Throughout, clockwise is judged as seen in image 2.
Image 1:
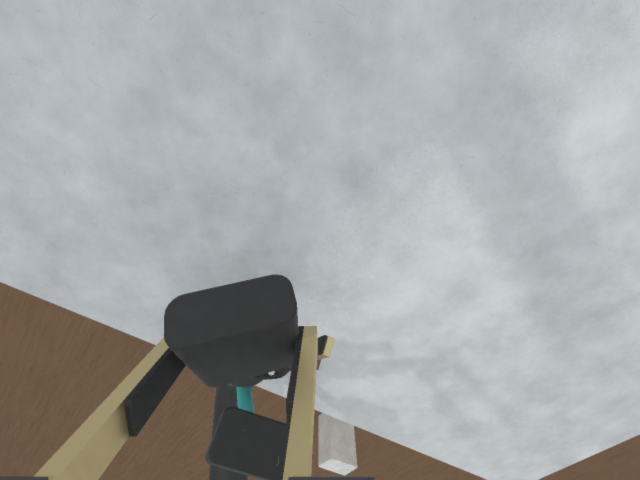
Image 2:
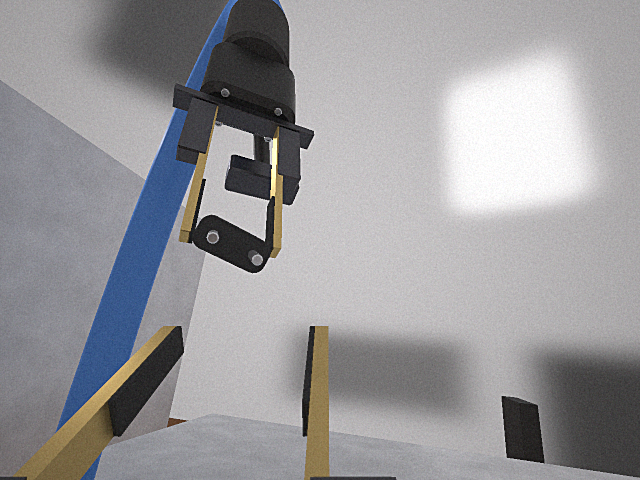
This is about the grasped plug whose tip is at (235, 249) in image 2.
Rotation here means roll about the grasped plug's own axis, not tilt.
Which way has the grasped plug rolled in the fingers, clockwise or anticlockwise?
Clockwise
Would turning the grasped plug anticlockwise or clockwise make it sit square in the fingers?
Anticlockwise
